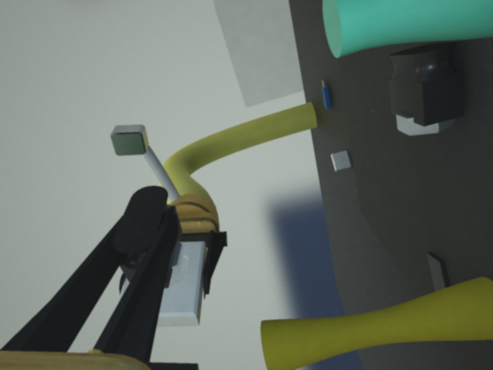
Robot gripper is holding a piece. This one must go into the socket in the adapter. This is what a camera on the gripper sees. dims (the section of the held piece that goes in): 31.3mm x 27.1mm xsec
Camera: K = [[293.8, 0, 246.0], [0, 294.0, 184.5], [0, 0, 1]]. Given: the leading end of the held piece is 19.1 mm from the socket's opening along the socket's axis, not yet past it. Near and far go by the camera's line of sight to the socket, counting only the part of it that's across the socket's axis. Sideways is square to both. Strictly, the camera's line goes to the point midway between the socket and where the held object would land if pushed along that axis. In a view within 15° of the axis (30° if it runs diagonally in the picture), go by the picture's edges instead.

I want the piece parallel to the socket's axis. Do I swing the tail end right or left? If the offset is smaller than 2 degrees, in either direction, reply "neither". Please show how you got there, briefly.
Tip at [162, 263]
30 mm back along its center line: [150, 235]
If it were straight, that would be at [151, 234]
The difference has a component of 0.8 px left
At about 1.82 px/mm, that's 0.8 / 1.82 = 0.4 mm
Its tail end leans asin(0.4 / 30) = 1° that way, so its tip points right
Answer: neither
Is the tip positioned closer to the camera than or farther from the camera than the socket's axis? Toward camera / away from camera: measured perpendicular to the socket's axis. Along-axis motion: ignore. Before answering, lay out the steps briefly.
Tip at [162, 263], socket at [166, 268]
Gap along the axis ≈ 19.1 mm
Pushed straight in, it lands at [168, 278]
Its miss has a component of 10.6 px closer to the camera
Scale that way ≈ 1.18 px/mm
Offset = 10.6 / 1.18 = 9.0 mm
Answer: Closer
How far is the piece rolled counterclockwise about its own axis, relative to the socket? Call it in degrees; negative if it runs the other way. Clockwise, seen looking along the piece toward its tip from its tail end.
-3
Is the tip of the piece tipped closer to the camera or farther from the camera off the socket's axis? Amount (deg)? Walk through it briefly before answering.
Tip at [162, 263]
30 mm back along its center line: [150, 235]
If it were straight, that would be at [151, 234]
The difference has a component of 0.5 px closer to the camera
At about 1.26 px/mm, that's 0.5 / 1.26 = 0.4 mm
Its tail end leans asin(0.4 / 30) = 1° that way, so its tip points farther from the camera
Answer: Farther, 1 degree
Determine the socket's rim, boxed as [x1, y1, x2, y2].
[145, 250, 187, 287]
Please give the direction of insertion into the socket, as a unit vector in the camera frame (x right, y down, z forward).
[0.03, 0.74, 0.67]
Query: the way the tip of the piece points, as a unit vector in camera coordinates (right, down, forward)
[0.03, 0.73, 0.68]
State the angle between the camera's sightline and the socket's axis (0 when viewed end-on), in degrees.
36 degrees
